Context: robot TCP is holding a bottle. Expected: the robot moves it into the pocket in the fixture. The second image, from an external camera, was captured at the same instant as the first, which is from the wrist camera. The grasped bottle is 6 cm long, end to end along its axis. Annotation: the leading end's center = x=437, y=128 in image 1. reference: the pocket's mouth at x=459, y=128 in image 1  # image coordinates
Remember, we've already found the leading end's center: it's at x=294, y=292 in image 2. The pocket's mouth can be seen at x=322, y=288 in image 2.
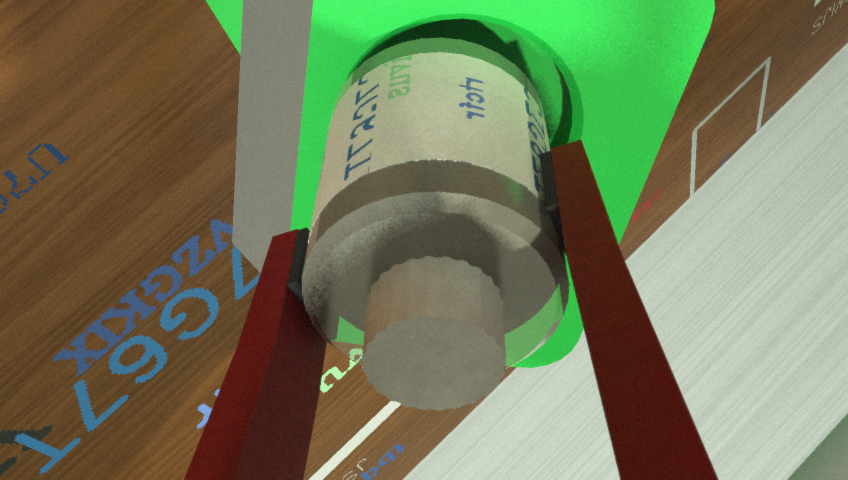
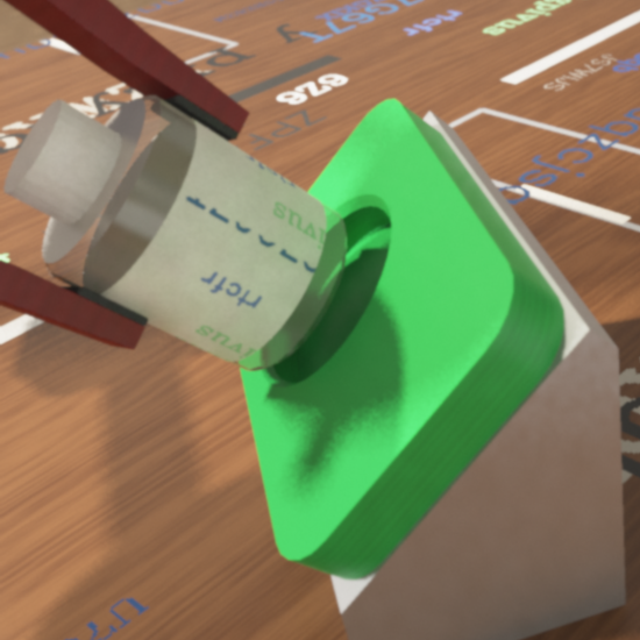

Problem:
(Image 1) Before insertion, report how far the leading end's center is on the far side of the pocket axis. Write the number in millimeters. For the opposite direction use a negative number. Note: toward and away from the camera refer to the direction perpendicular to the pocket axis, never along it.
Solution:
-2
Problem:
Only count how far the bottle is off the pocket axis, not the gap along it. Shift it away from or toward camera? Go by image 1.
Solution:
Away
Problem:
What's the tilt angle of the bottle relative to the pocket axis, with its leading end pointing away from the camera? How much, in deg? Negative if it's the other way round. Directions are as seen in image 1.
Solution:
-1
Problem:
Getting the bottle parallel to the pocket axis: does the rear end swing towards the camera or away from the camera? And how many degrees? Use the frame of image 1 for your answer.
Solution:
Towards, 1°
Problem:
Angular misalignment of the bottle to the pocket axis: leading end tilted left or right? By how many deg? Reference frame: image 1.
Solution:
Left, 1°
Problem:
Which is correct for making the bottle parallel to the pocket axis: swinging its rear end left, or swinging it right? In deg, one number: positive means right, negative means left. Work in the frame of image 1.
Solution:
-1
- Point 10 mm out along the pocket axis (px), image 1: x=459, y=156
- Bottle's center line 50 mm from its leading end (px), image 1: x=434, y=314
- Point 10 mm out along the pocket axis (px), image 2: x=285, y=267
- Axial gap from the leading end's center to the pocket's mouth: 4 mm
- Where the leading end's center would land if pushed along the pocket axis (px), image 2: x=309, y=300
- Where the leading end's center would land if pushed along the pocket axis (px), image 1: x=438, y=117
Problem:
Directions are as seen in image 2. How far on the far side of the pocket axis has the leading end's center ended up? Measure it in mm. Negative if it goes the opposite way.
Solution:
3
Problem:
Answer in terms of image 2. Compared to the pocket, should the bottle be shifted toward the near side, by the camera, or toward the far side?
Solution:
Toward the near side, 3 mm.
